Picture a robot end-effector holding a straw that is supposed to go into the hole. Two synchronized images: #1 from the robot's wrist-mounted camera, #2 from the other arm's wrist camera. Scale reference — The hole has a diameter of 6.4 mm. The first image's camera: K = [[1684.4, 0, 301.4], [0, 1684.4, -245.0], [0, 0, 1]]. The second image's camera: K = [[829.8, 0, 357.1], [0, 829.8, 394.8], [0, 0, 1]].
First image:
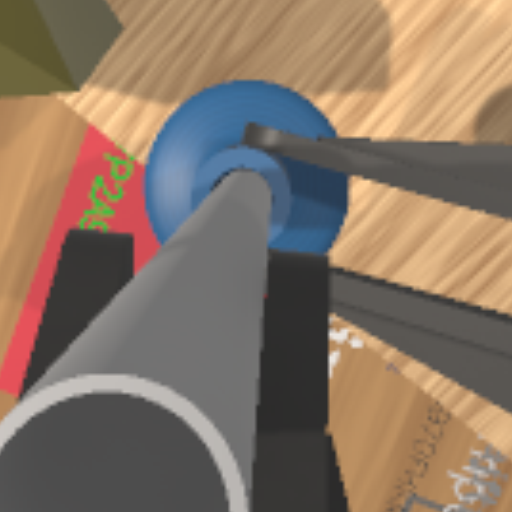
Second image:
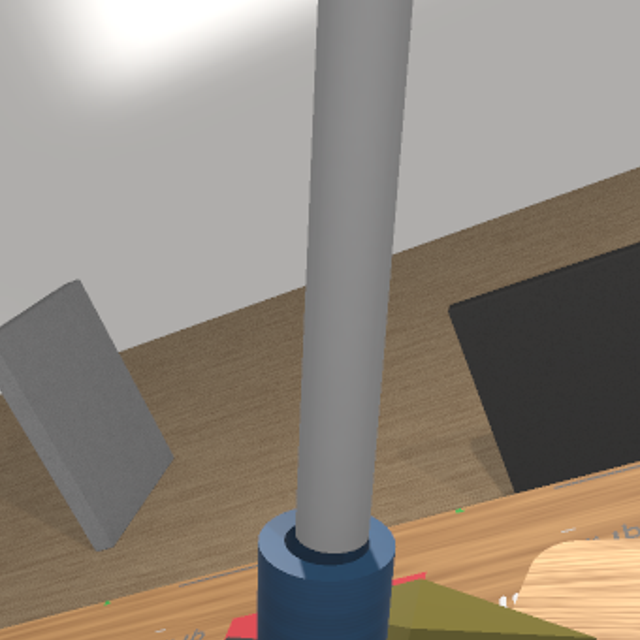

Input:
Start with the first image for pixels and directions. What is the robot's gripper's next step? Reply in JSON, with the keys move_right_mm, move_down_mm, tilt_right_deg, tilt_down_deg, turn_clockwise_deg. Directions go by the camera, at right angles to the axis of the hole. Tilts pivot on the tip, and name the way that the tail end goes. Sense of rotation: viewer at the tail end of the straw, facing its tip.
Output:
{"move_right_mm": -0.3, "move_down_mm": 0.2, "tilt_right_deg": 0, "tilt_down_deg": 0, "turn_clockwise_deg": 0}
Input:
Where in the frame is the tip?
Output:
[244, 197]
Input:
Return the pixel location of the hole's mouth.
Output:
[241, 199]
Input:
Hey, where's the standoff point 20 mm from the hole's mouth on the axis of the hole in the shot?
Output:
[236, 210]
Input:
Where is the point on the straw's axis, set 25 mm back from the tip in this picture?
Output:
[238, 210]
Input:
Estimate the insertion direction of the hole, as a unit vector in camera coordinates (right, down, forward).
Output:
[-0.01, 0.21, 0.98]
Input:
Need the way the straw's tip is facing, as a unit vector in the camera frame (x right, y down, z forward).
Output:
[-0.01, 0.21, 0.98]
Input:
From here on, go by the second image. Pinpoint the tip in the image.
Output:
[332, 532]
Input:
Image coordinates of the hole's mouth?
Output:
[327, 540]
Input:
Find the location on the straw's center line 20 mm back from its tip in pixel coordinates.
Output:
[348, 265]
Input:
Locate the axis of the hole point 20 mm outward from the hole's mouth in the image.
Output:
[341, 278]
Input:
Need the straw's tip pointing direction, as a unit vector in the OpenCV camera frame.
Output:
[-0.07, 0.92, 0.39]
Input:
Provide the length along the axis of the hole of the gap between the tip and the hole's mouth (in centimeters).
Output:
0.09 cm
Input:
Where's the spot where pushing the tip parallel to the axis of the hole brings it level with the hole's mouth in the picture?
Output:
[331, 542]
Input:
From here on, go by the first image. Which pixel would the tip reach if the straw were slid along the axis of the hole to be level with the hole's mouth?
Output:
[244, 196]
